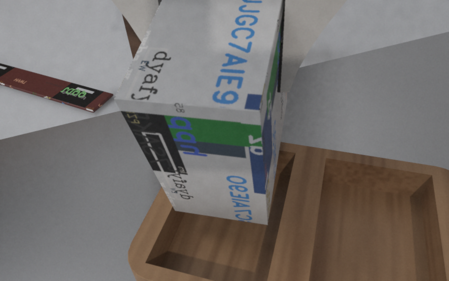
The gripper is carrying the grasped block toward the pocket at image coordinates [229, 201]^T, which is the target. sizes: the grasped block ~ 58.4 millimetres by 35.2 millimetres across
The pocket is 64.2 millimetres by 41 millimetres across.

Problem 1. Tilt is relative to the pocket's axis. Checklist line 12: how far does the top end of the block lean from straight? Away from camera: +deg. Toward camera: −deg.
-12°

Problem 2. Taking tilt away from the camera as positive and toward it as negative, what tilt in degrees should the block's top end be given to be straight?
+12°

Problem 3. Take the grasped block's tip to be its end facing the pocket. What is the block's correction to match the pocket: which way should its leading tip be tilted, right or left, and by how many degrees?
Left, 4 degrees

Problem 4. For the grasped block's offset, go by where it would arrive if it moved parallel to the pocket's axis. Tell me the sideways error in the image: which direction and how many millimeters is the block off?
Right, 3.5 mm

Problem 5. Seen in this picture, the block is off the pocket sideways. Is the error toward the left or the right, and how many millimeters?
Toward the right, 3.5 mm

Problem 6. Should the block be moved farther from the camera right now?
No

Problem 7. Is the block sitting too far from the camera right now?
Yes

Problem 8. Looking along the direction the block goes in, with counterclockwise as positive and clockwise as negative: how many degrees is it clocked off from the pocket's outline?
3°
